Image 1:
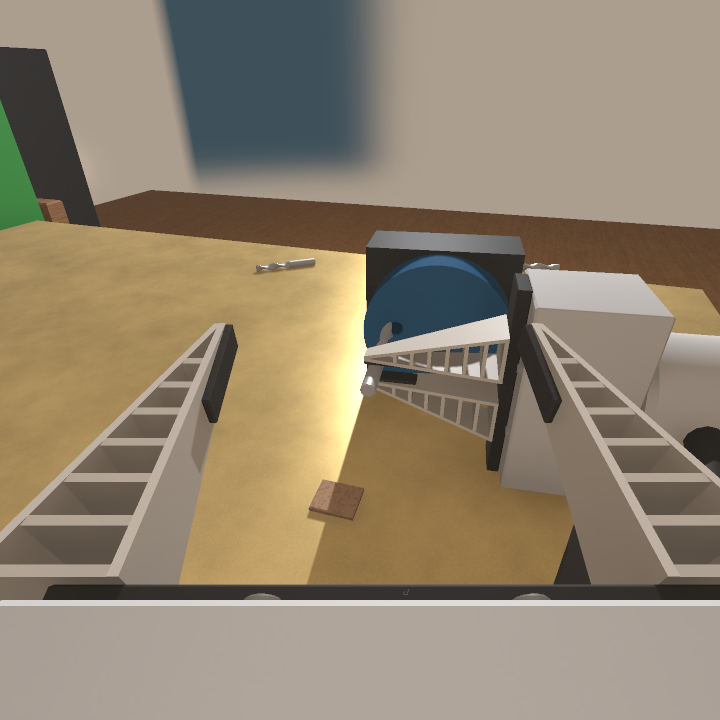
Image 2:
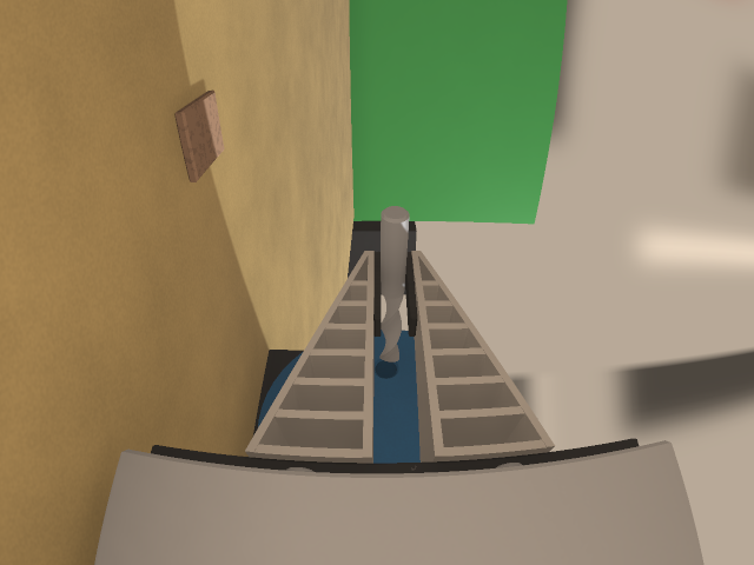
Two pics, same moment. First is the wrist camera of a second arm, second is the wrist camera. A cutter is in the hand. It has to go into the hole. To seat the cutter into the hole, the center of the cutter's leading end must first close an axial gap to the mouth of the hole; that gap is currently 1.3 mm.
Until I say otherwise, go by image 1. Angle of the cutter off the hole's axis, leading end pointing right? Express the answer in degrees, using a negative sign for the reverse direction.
0
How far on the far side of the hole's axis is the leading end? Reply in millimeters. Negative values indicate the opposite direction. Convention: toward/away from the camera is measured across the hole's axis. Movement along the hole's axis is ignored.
-0.3
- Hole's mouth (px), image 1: [395, 329]
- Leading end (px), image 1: [389, 327]
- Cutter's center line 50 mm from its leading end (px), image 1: [373, 373]
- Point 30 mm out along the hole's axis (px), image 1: [387, 354]
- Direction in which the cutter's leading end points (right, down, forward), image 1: [0.21, -0.51, 0.83]
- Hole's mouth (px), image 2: [386, 367]
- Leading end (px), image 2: [389, 358]
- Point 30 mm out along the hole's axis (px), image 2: [387, 316]
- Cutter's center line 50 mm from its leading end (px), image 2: [393, 257]
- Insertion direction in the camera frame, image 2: [0.00, 0.71, 0.71]
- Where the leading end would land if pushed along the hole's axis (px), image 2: [389, 360]
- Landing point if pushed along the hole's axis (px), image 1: [389, 326]
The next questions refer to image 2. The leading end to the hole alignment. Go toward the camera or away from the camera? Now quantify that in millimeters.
Toward, 3.6 mm
